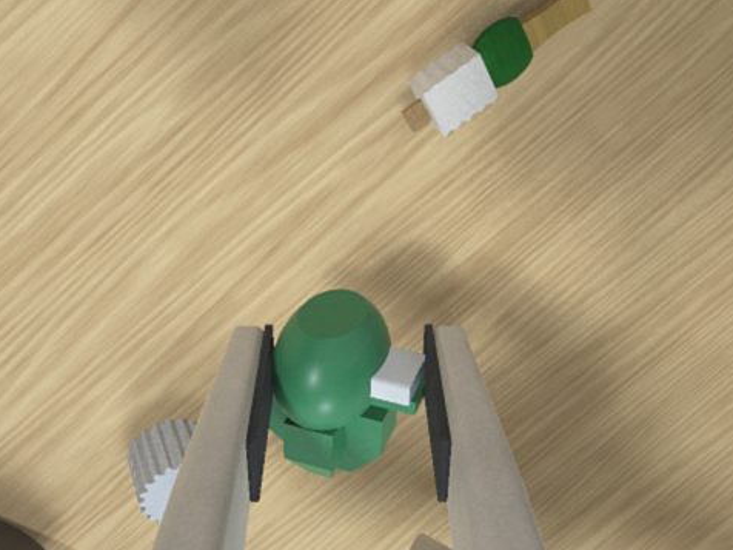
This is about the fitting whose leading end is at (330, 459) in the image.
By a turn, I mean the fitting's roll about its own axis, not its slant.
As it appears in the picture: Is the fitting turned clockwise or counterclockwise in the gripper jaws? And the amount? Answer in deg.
clockwise, 20.6°
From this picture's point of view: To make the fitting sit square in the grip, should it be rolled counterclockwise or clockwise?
counterclockwise
